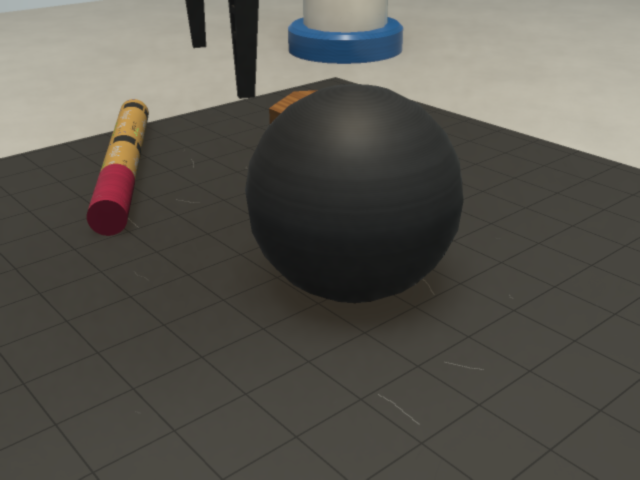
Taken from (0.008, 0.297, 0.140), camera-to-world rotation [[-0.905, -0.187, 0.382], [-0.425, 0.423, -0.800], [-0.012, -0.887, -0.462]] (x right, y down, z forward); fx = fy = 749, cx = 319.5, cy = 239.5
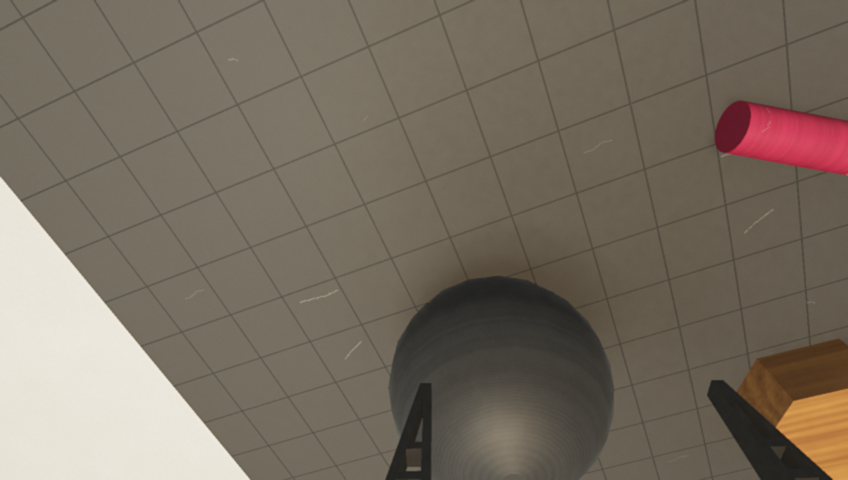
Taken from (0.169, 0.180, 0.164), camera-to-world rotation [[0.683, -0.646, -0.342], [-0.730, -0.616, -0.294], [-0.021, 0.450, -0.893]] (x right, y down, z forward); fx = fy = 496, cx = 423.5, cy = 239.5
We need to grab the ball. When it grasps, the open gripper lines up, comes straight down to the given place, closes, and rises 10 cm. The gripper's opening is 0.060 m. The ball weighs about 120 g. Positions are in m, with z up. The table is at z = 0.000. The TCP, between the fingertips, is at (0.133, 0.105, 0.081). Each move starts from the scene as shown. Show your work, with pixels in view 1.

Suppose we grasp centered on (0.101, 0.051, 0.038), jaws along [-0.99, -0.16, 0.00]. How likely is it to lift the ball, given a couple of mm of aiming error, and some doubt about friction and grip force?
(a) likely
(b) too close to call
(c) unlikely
Open fingertips: (301, 150) and (458, 164)
Their height above the table: 0.038 m
Way in: clear.
The fingers overlap it by 0.020 m from their tips.
They meet a corner or a slope.
That's too steep for friction to hold.
Answer: c

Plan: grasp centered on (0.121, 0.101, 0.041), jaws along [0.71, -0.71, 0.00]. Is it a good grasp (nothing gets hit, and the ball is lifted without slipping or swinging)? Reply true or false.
Open fingertips: (241, 158) and (292, 227)
Their height above the table: 0.041 m
Way in: clear.
The fingers overlap it by 0.018 m from their tips.
They only catch its edge, so the first finger pushes it aside.
Answer: false
